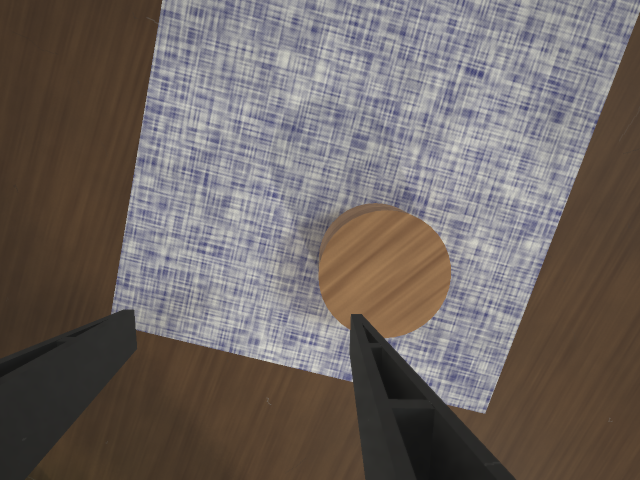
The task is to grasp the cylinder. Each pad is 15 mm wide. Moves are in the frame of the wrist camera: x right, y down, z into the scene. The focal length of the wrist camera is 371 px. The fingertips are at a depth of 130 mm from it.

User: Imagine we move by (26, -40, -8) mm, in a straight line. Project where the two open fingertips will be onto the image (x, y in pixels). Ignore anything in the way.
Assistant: (202, 212) and (430, 217)

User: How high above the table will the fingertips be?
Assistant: 106 mm

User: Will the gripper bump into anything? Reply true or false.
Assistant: false
